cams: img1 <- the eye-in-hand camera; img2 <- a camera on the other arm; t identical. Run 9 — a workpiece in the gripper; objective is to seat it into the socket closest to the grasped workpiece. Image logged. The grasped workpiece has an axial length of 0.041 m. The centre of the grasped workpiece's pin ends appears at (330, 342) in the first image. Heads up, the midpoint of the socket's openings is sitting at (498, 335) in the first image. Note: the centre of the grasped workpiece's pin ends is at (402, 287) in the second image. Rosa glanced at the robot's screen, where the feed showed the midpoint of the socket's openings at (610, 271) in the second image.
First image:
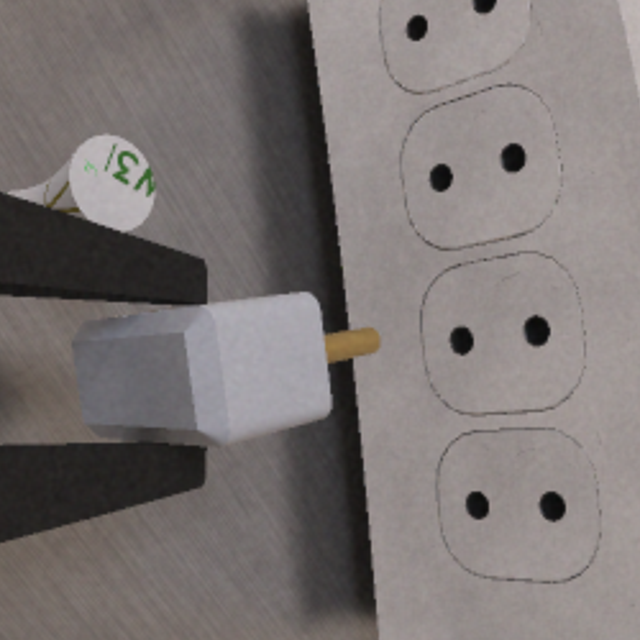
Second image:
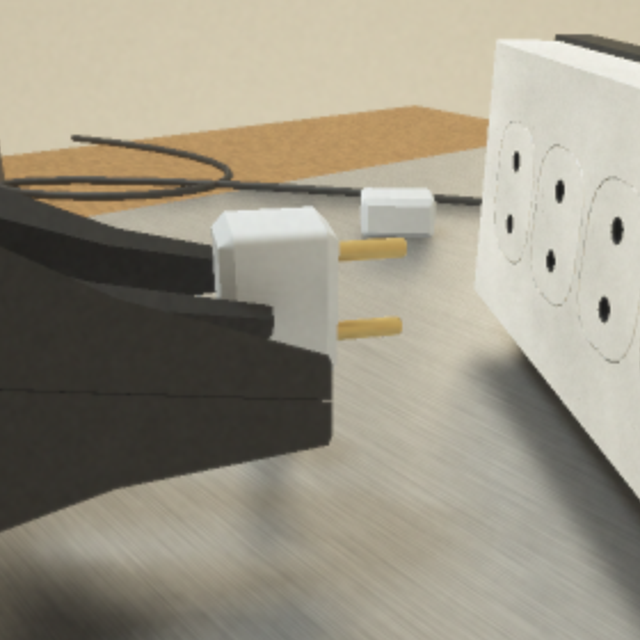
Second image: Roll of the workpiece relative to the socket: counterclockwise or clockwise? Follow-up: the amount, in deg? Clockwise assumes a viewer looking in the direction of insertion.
4° clockwise
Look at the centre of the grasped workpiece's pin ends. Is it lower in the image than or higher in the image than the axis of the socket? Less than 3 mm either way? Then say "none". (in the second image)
none
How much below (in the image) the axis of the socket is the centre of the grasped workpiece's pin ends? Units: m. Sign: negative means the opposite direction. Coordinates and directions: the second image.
+0.0021
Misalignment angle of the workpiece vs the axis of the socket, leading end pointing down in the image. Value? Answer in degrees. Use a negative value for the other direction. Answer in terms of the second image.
-2
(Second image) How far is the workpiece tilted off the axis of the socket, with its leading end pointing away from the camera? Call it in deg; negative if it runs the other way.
+5
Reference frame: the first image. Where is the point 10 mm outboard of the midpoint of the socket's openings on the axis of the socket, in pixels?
(471, 337)
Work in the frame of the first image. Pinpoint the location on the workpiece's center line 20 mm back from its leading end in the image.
(242, 359)
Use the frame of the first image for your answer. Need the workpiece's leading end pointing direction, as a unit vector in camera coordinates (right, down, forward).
[0.75, -0.17, 0.64]
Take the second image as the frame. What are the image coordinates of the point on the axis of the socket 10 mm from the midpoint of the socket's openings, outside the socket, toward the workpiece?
(569, 272)
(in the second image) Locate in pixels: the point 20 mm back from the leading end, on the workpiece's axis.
(315, 294)
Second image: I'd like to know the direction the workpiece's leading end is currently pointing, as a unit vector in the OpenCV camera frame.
[0.97, -0.11, 0.23]
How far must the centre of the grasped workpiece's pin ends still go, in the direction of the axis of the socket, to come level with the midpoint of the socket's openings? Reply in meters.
0.0488 m
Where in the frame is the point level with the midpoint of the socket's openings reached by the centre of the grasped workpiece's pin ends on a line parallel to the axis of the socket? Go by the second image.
(606, 280)
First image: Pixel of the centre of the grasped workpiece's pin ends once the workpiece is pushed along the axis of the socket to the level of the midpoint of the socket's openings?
(487, 332)
